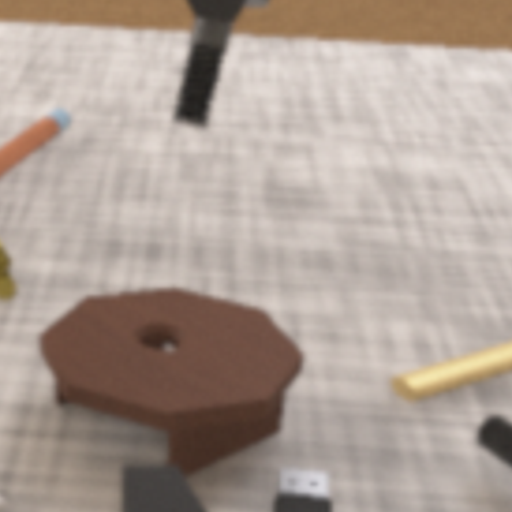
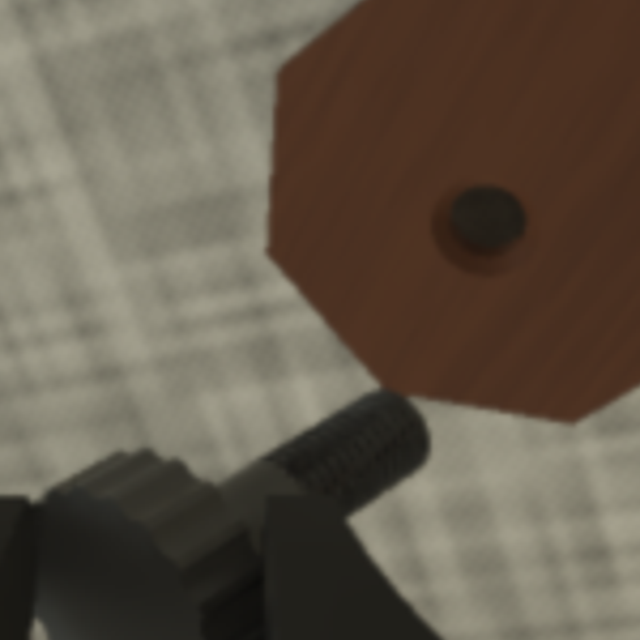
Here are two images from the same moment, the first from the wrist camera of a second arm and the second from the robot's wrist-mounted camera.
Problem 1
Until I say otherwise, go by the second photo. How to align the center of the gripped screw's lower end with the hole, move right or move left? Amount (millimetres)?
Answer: 2.4 mm right
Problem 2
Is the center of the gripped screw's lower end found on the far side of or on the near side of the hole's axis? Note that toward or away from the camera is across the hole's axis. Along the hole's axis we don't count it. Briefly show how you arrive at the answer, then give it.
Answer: The second photo: tip at (395, 430), hole at (485, 227)
The first photo: tip at (189, 124), hole at (160, 336)
Let g be the gap along the axis, d the offset away from the second photo's camera, and s the offset to the right in the second photo
s ≈ -2.4 mm
In the second photo it looks 22.8 mm out along the axis: 0.42 g + 0.91 d + 0.01 s = 22.8
In the first photo it looks 52.8 mm out along the axis: 0.88 g + 0.26 d - 0.39 s = 52.8
Solving: g = 59.7 mm, d = -2.5 mm
Answer: Near side
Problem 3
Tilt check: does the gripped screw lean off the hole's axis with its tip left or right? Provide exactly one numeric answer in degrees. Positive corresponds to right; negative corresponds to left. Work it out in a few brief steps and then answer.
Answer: Tip at (395, 430)
30 mm back along its center line: (198, 555)
If it were straight, that would be at (334, 604)
The difference has a component of 146.3 px left
At about 11.12 px/mm, that's 146.3 / 11.12 = 13.2 mm
Its tail end leans asin(13.2 / 30) = 26° that way, so its tip points right
Answer: 26
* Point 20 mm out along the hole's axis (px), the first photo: (165, 269)
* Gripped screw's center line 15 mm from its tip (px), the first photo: (203, 65)
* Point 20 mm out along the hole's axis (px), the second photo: (464, 292)
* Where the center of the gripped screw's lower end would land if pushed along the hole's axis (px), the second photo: (474, 205)
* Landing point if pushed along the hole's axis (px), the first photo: (173, 336)
